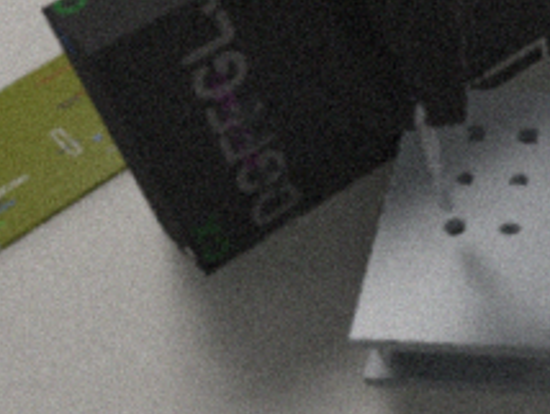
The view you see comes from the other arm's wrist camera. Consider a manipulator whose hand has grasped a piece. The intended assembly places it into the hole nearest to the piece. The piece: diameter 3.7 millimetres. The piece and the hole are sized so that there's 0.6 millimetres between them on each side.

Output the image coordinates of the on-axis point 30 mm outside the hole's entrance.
(430, 133)
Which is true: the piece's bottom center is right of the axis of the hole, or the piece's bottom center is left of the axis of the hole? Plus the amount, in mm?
left, 0.5 mm
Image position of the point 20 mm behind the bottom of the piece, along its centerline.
(430, 143)
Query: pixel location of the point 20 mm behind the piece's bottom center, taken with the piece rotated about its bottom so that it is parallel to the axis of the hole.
(430, 143)
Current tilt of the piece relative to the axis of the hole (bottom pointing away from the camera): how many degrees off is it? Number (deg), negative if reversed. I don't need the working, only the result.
0
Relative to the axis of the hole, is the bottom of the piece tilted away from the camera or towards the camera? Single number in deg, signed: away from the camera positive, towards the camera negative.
0
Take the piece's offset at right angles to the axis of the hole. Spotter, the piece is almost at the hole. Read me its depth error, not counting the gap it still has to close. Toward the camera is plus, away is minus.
+1.9 mm
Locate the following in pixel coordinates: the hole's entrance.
(454, 226)
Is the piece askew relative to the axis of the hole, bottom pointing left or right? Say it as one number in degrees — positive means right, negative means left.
0
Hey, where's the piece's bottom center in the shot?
(447, 207)
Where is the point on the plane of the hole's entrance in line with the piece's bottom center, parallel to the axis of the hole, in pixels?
(454, 233)
